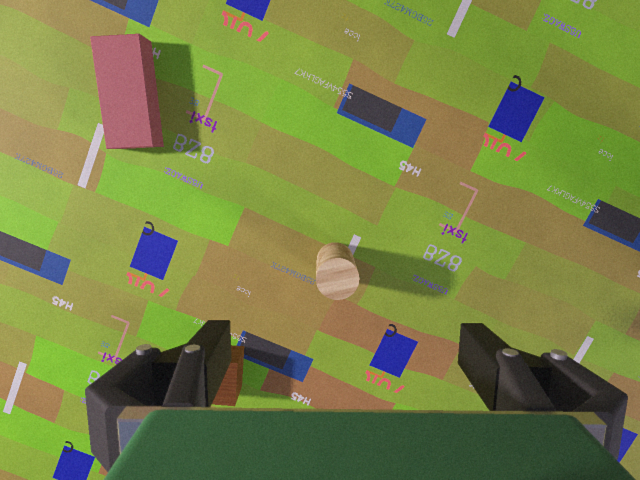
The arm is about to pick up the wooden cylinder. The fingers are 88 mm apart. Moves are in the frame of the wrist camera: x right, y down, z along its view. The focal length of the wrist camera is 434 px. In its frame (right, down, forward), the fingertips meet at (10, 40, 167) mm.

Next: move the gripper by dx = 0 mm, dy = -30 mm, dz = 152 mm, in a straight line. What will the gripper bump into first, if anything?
Nothing
